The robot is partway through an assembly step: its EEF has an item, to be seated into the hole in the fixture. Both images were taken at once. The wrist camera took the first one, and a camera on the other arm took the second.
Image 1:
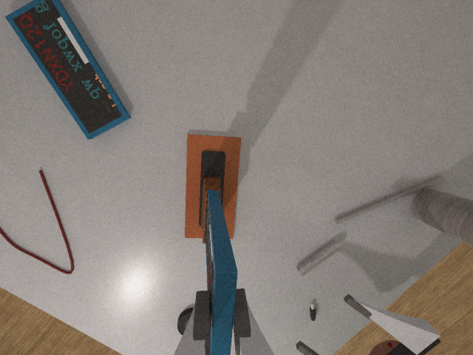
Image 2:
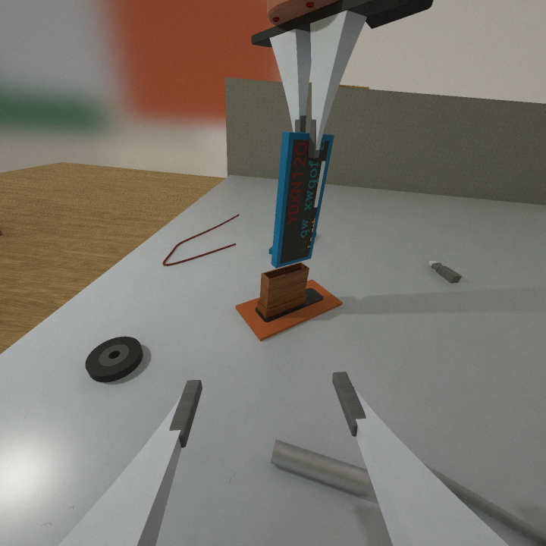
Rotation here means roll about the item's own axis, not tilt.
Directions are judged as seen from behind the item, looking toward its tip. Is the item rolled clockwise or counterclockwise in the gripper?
Clockwise

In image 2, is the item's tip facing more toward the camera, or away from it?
Away

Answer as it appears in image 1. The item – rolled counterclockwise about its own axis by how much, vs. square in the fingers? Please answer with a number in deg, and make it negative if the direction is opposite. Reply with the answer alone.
-6

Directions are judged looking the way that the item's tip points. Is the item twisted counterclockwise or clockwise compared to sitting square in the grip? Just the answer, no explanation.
Clockwise

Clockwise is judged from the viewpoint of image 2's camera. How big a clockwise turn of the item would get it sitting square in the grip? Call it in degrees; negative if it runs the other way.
-6
